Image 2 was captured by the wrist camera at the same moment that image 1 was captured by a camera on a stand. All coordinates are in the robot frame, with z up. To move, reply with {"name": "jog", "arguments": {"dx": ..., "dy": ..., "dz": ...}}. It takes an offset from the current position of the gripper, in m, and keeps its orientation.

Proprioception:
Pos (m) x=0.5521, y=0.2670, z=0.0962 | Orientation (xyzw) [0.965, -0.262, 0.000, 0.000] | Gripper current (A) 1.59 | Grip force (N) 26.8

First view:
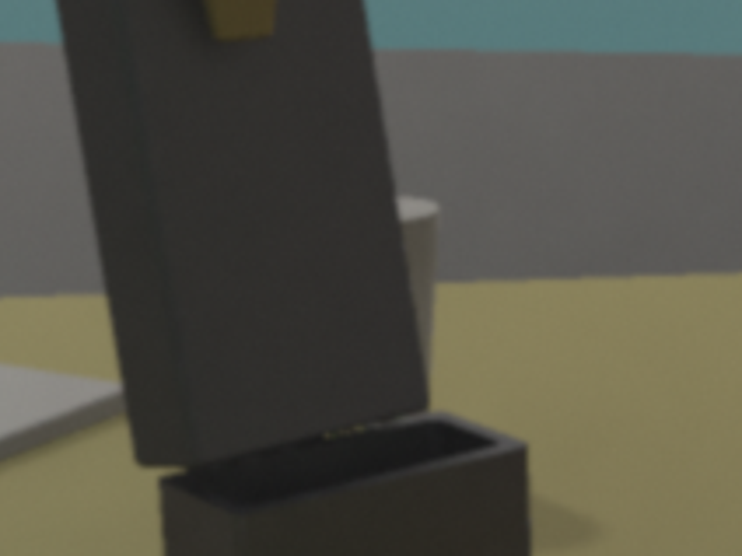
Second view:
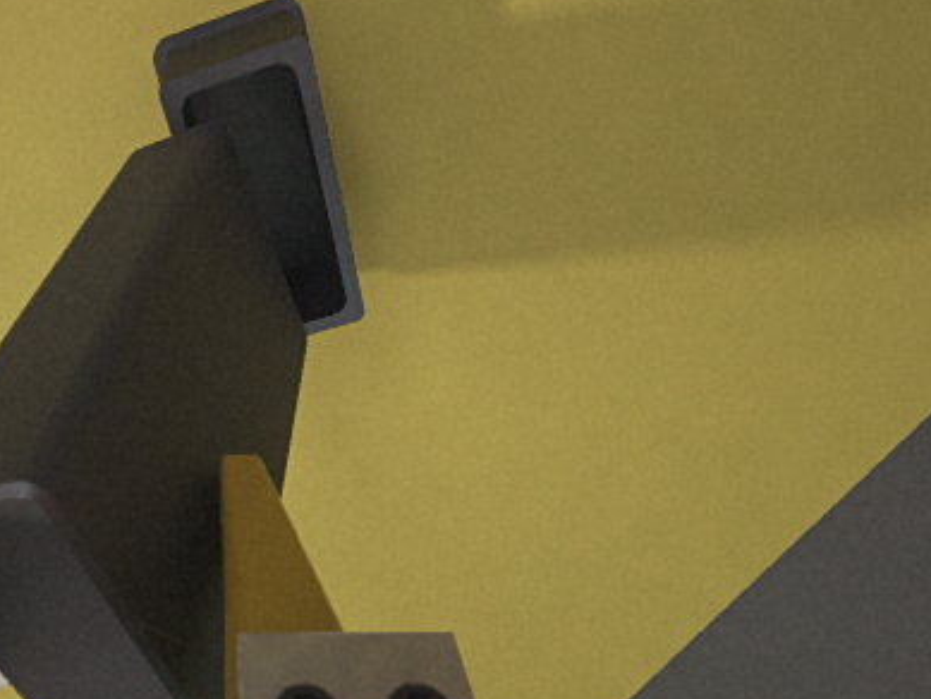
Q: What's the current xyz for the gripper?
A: x=0.5521, y=0.2670, z=0.0962
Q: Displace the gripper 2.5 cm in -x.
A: {"name": "jog", "arguments": {"dx": -0.0250, "dy": 0.0000, "dz": 0.0000}}
